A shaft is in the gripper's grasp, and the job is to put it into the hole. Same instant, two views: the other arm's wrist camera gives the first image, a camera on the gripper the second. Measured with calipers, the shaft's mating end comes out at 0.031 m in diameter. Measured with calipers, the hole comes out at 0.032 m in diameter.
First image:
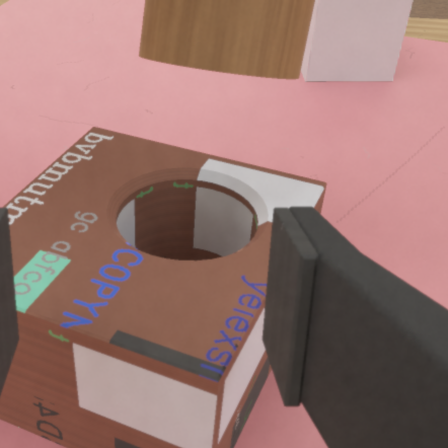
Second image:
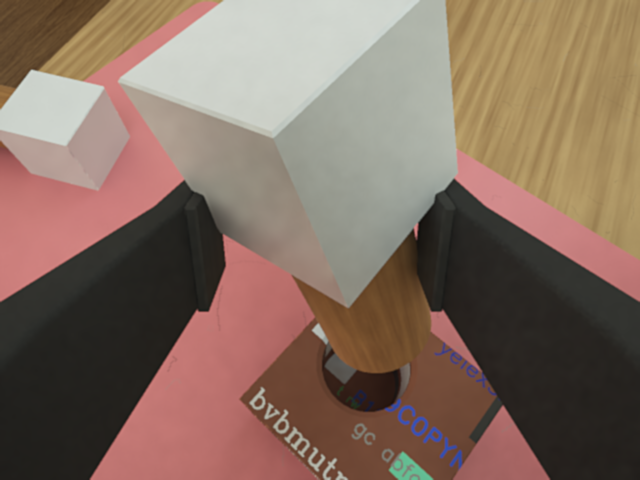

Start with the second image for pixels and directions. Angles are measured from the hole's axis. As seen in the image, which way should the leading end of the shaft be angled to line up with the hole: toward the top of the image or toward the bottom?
top
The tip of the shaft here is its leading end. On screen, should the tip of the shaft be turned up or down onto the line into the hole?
up
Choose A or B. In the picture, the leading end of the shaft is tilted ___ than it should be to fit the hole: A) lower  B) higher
A
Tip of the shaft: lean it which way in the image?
Left
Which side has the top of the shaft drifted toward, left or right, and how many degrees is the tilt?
Left, 16°
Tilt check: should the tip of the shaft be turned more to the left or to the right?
left
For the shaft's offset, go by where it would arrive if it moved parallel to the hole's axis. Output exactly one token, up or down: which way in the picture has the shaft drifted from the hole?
up
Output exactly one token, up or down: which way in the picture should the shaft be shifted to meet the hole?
down
